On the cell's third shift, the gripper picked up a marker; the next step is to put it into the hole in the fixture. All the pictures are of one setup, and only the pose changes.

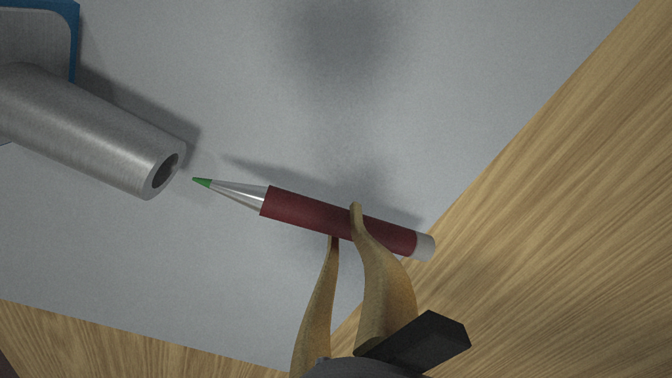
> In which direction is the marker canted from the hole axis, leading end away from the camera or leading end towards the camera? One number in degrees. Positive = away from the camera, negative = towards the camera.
+4
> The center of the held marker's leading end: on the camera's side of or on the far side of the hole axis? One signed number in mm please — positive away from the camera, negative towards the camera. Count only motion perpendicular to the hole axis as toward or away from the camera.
-7.2
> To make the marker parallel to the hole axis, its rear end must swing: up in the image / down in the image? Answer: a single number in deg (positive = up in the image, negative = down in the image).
-10
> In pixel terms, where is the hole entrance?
[165, 170]

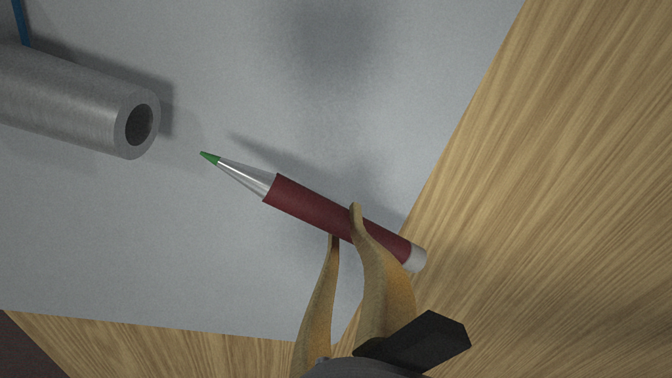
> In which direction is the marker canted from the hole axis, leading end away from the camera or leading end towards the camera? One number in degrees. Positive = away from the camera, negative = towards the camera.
-5
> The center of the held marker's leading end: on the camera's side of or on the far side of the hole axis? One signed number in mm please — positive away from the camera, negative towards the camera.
-4.5
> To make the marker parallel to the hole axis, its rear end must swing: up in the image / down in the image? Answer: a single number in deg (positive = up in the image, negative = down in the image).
+10
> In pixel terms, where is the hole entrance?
[140, 125]

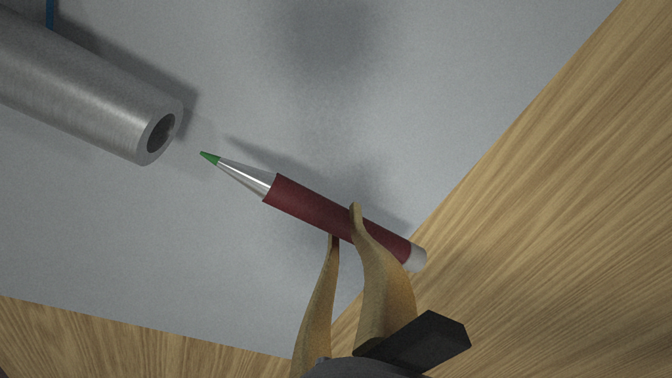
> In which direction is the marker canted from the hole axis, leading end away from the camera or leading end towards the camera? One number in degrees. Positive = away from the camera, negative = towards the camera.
0
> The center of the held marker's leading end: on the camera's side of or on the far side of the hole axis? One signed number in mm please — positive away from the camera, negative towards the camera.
0.0
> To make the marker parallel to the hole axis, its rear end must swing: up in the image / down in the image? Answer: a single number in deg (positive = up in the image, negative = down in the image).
0
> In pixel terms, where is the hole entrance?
[161, 133]
